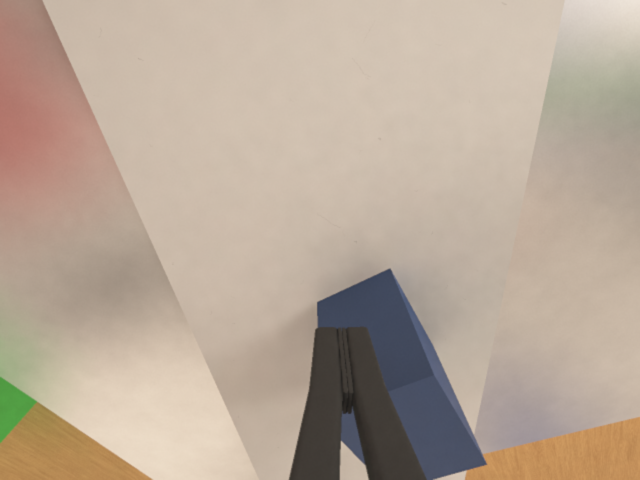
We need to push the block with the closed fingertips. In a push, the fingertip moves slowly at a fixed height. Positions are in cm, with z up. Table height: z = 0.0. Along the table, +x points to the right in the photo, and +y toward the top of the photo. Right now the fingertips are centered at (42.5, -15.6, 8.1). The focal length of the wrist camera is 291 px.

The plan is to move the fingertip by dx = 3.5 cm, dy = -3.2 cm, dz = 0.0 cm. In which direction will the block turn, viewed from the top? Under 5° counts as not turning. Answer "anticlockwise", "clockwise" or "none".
clockwise

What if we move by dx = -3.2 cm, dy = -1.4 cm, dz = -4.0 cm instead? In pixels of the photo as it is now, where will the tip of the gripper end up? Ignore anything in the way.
(280, 302)

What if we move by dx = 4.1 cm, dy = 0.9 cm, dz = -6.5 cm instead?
(398, 247)

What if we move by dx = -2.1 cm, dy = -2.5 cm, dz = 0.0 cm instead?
(294, 376)

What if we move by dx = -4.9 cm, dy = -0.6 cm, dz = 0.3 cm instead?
(230, 353)

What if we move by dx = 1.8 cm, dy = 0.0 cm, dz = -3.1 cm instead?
(370, 293)

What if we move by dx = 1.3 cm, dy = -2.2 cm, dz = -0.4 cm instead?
(366, 363)

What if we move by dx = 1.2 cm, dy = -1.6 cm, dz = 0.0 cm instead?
(365, 363)
